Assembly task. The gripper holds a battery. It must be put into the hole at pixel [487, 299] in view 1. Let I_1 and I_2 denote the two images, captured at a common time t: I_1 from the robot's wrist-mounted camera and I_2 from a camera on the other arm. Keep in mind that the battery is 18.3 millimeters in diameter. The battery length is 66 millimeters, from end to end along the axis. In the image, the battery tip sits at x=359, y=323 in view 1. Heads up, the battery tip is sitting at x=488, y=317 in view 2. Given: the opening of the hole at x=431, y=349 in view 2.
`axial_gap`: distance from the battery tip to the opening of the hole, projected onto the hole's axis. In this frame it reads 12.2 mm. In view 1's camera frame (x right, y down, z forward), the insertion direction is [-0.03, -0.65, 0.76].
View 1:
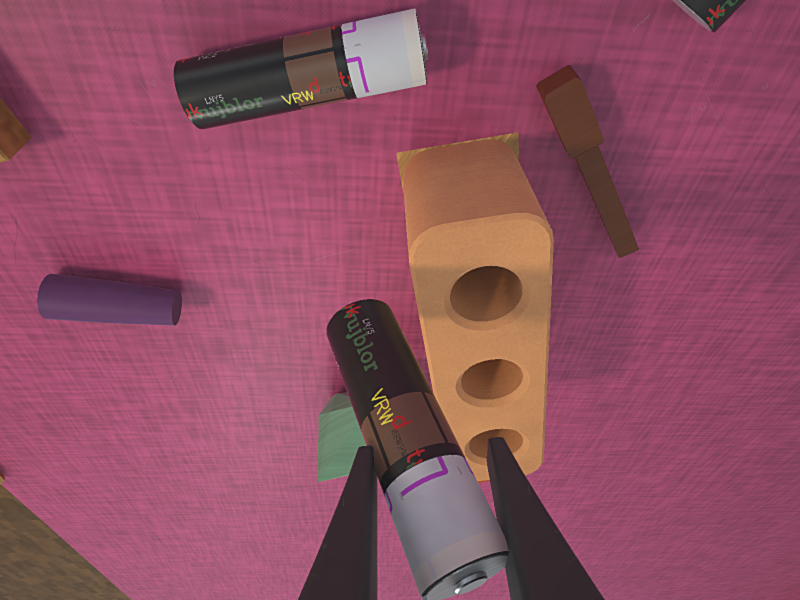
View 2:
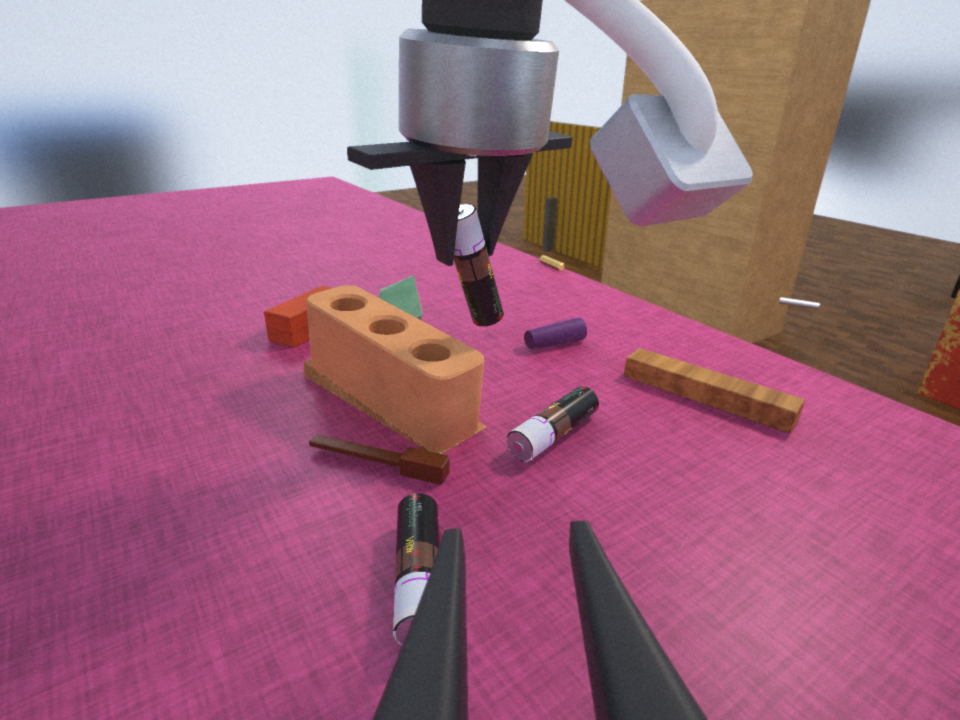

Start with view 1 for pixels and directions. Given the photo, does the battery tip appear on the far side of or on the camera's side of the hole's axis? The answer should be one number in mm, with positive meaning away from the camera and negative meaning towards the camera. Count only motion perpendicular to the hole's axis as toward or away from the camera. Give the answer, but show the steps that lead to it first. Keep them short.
View 1: leading end at x=359, y=323, hole at x=487, y=299
View 2: leading end at x=488, y=317, hole at x=431, y=349
Let g be the gap along the axis, d the offset away from view 1's camera, and s the offset to the right in view 1
s ≈ -35.6 mm
In view 1 it looks -1.8 mm out along the axis: 0.67 g + 0.73 d + 0.14 s = -1.8
In view 2 it looks 31.3 mm across the axis (right is positive): -0.66 d - 0.75 s = 31.3
Solving: g = 12.3 mm, d = -7.0 mm
Final answer: -7.0
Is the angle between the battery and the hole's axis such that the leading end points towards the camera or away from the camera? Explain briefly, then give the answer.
If it were straight, the battery would be seen about 43° from end-on
It's seen about 50° from end-on
Its rear end leans 50 - 43 = 7° away from the camera, so its leading end points towards the camera
Final answer: Towards
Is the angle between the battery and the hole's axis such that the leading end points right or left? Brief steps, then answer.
Leading end at x=359, y=323
50 mm back along its center line: x=435, y=500
If it were straight, that would be at x=351, y=505
The difference has a component of 80.4 px right
At about 5.16 px/mm, that's 80.4 / 5.16 = 15.6 mm
Its rear end leans asin(15.6 / 50) = 18° that way, so its leading end points left
Final answer: Left
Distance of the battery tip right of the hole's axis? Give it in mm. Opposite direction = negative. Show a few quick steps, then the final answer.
Leading end at x=359, y=323, hole at x=487, y=299
Gap along the axis ≈ 12.2 mm
Pushed straight in, it lands at x=361, y=294
Its miss has a component of 124.9 px left
Scale that way ≈ 3.51 px/mm
Offset = 124.9 / 3.51 = 35.6 mm
Final answer: -35.6
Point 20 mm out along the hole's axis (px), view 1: x=500, y=349
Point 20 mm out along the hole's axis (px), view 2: x=432, y=317
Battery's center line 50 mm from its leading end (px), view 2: x=465, y=239
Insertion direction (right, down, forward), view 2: [-0.07, 0.86, 0.51]
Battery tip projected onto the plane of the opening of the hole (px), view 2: x=486, y=336
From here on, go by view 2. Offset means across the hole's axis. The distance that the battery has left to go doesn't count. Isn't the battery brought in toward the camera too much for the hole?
No
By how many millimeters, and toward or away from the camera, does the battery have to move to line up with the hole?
19.8 mm toward the camera.
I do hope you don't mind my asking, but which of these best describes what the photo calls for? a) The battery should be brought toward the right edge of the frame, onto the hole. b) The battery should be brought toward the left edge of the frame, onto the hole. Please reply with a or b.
b
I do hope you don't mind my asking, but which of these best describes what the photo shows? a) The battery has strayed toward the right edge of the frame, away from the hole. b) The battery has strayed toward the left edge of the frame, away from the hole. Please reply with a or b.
a
